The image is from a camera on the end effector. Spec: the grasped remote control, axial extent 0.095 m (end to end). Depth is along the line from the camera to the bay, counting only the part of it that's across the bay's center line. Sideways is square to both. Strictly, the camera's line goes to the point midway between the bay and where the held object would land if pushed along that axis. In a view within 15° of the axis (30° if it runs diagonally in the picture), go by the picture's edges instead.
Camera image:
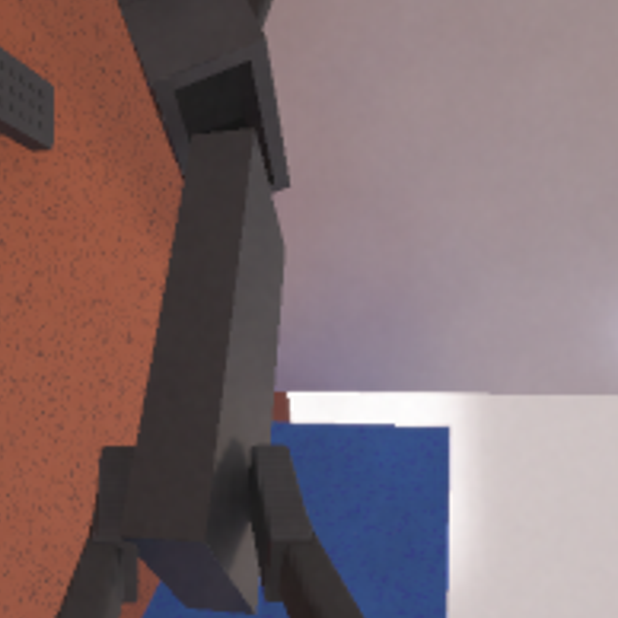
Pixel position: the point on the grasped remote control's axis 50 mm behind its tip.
(220, 368)
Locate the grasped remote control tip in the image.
(242, 195)
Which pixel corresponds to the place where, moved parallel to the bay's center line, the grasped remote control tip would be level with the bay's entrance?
(220, 144)
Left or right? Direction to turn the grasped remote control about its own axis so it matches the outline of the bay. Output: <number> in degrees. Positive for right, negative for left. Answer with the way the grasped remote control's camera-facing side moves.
+2
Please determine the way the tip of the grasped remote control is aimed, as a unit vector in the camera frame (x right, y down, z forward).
[0.16, -0.82, 0.55]
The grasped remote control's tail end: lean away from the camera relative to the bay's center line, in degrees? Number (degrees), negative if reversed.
-10
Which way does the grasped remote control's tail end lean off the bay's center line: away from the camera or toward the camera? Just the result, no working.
toward
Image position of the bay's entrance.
(228, 141)
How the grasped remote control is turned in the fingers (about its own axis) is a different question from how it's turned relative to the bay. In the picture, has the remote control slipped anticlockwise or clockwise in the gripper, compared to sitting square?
anticlockwise
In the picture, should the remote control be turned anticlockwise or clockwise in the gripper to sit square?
clockwise
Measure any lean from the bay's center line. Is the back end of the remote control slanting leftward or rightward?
It slants leftward.
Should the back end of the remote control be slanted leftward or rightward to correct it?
It should be slanted rightward.
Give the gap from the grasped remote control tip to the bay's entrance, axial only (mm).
18 mm
